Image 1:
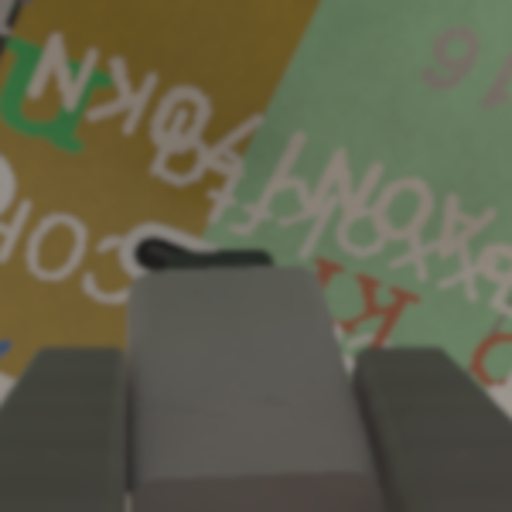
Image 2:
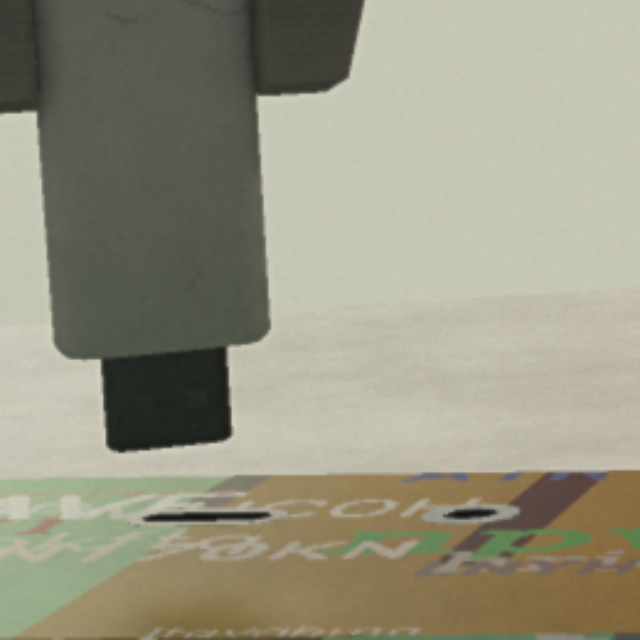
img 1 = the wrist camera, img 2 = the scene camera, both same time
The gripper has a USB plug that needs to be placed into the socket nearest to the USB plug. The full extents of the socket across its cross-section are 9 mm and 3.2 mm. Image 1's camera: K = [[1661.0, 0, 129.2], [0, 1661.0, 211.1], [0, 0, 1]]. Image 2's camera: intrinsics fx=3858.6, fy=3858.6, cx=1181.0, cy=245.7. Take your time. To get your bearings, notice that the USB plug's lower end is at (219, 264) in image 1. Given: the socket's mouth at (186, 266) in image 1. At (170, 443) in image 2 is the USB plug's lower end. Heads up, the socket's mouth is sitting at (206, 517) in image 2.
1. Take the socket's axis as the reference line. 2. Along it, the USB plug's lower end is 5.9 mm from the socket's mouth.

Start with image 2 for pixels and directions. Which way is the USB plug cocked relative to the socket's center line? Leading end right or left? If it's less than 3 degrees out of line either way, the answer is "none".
none
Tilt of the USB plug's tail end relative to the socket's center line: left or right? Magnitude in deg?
0 degrees
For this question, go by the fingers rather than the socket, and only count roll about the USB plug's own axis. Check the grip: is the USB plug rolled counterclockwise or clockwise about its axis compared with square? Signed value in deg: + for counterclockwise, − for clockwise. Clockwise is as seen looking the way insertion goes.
2
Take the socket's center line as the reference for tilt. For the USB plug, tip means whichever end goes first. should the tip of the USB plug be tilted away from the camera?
no
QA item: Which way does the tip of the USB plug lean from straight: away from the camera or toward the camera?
The tip leans 7° away from the camera.
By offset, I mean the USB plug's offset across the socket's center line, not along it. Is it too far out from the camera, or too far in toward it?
Too far in toward the camera, 3.5 mm.
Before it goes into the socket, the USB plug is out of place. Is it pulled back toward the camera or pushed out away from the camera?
Pulled back
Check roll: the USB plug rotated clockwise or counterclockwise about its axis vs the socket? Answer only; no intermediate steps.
counterclockwise
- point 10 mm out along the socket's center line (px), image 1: (188, 328)
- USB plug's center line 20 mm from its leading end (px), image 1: (235, 373)
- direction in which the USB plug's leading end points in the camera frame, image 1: [0.00, -0.33, 0.95]
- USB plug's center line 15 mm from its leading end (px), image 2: (155, 227)
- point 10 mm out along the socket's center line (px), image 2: (198, 373)
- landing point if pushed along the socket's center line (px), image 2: (175, 529)
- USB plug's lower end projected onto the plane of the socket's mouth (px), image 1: (216, 229)
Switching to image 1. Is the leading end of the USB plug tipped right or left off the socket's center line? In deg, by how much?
1 degree left
